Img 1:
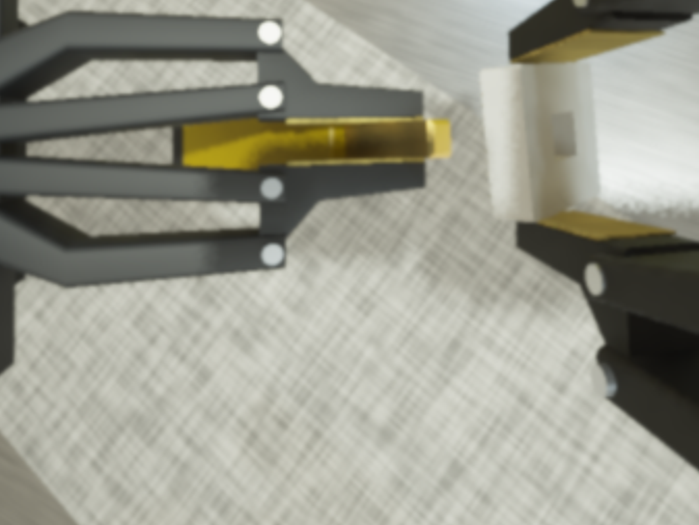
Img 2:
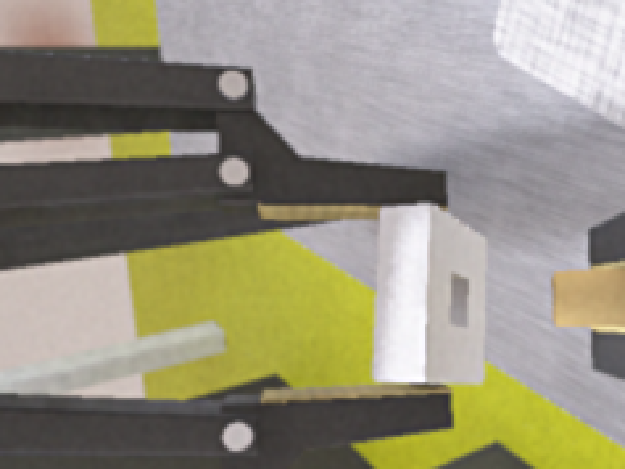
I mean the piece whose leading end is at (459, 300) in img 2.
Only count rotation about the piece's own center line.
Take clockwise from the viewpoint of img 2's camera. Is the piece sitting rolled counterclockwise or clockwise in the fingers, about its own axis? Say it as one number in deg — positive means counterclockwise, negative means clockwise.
-6
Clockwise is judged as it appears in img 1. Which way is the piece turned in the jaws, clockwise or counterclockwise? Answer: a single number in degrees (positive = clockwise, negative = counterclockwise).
-6
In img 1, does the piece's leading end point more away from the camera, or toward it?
away
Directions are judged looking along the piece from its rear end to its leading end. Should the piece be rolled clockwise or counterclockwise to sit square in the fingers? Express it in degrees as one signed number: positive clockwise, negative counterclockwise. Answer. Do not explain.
6
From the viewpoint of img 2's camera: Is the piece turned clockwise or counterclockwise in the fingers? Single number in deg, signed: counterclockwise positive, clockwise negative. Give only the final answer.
-6
